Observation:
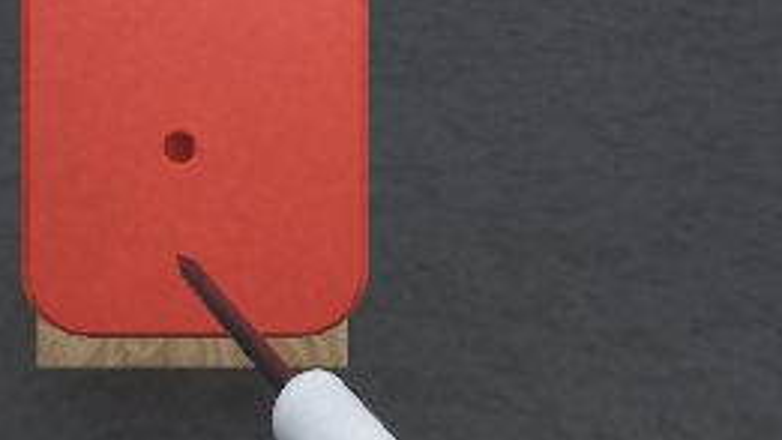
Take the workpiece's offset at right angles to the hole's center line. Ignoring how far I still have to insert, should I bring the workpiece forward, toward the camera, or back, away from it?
I should bring it forward.
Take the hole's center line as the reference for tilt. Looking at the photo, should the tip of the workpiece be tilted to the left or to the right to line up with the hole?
To the right.
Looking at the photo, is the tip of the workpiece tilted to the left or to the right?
To the left.
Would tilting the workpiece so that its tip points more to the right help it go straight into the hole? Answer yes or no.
yes
